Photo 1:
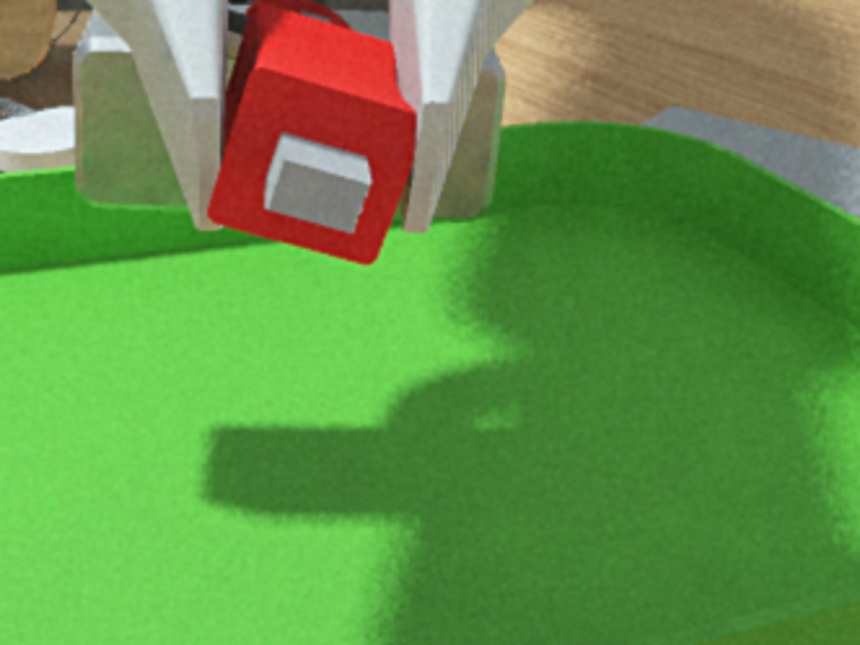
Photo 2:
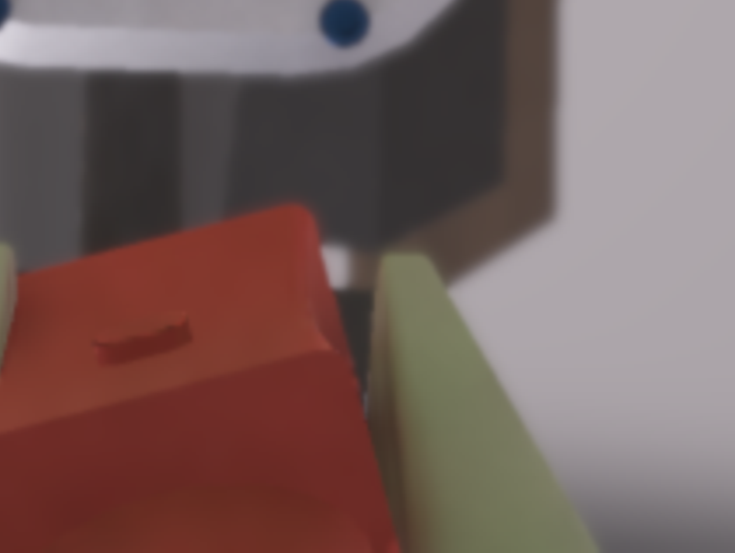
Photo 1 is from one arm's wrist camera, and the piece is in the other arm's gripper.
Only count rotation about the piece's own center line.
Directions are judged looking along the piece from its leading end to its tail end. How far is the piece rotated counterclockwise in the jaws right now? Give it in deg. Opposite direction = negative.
-16.1
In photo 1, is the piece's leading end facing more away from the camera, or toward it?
toward
